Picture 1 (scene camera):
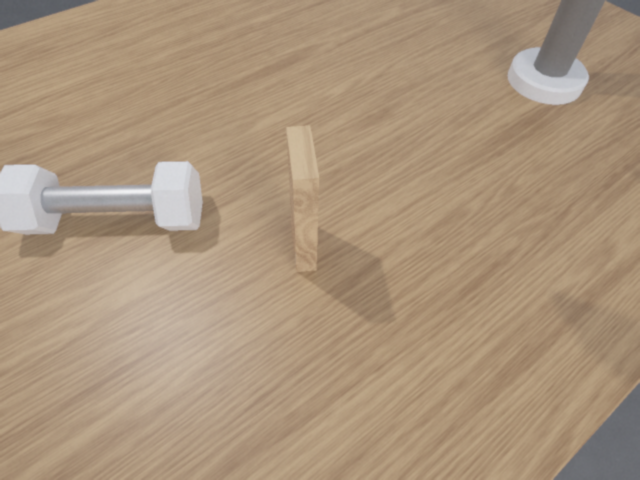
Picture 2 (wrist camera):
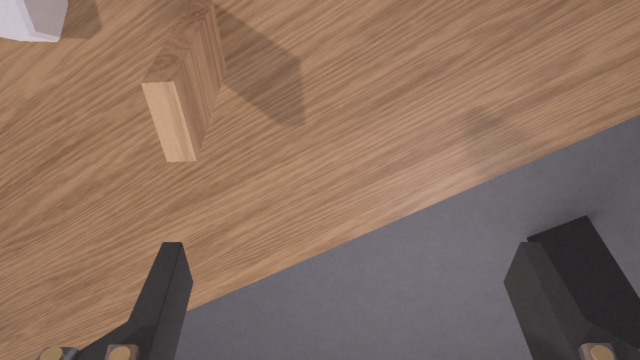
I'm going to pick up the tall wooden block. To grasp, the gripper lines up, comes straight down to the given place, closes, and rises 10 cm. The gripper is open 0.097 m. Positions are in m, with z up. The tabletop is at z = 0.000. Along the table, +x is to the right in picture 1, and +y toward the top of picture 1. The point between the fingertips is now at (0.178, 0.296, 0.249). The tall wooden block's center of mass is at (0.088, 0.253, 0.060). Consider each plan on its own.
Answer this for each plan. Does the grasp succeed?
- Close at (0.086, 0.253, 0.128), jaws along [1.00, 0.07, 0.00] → No
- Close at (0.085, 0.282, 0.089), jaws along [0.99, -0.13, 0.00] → Yes
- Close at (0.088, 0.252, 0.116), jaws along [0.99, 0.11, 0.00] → Yes
